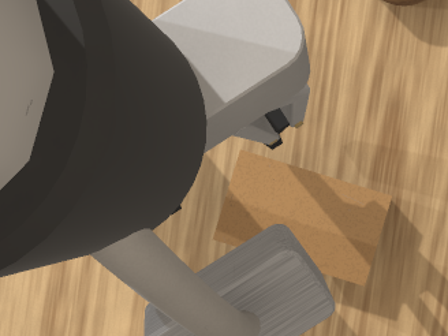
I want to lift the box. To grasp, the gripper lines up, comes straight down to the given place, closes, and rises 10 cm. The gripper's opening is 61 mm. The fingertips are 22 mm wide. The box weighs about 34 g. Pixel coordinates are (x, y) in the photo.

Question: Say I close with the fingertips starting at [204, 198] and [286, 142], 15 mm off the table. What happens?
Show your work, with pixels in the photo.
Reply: Way in: clear.
The fingers overlap it by 10 mm from their tips.
They meet a corner or a slope.
That's too steep for friction to hold.
Answer: It slips out as the fingers close.
